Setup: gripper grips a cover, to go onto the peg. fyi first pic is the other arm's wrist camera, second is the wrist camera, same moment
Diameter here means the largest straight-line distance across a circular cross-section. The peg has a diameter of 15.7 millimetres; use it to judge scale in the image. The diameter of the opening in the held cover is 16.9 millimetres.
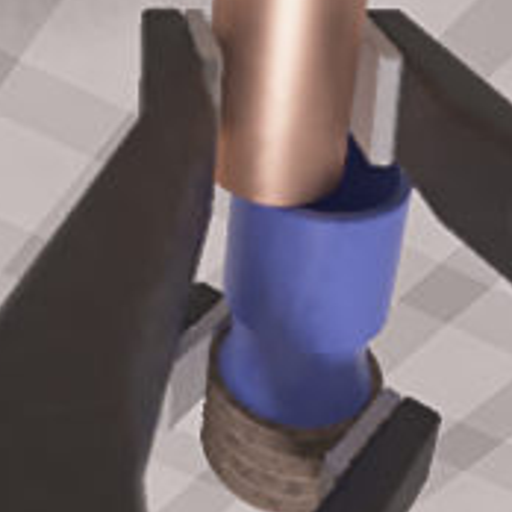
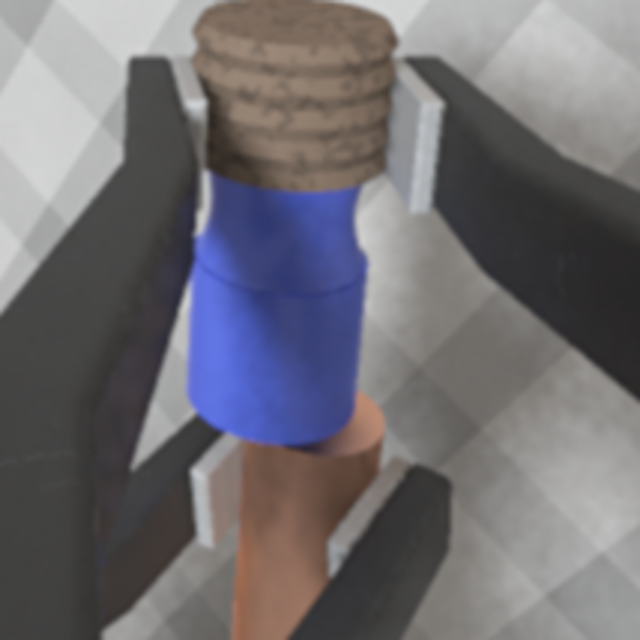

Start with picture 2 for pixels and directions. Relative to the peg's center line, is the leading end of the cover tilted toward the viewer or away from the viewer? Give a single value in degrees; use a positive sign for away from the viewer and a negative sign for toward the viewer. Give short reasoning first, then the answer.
Leading end at (269, 394)
30 mm back along its center line: (285, 159)
If it were straight, that would be at (285, 159)
The difference has a component of 0.0 px toward the viewer
At about 3.4 px/mm, that's 0.0 / 3.4 = 0.0 mm
Its back end leans asin(0.0 / 30) = 0° that way
Final answer: 0
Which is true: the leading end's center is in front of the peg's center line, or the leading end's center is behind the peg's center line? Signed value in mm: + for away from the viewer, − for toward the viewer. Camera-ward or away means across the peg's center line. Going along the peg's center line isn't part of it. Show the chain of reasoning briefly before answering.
Picture 2: leading end at (269, 394), peg at (314, 413)
Picture 1: leading end at (322, 166), peg at (270, 162)
Let g be the gap along the axis, d the offset away from picture 2's camera, and s the offset to the right in picture 2
s ≈ -5.3 mm
In picture 2 it looks 1.3 mm out along the axis: 0.83 g + 0.55 d + 0.01 s = 1.3
In picture 1 it looks -0.4 mm out along the axis: 0.82 g - 0.55 d - 0.15 s = -0.4
Solving: g = 0.1 mm, d = 2.3 mm
Final answer: 2.3
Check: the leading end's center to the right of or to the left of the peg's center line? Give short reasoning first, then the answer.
Leading end at (269, 394), peg at (314, 413)
Gap along the axis ≈ 0.1 mm
Pushed straight on, it lands at (269, 396)
Its miss has a component of 46.3 px to the left
Scale that way ≈ 8.8 px/mm
Offset = 46.3 / 8.8 = 5.3 mm
Final answer: left
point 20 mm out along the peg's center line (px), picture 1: (255, 297)
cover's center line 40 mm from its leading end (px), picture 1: (287, 419)
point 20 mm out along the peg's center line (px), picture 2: (327, 257)
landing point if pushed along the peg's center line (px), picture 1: (322, 165)
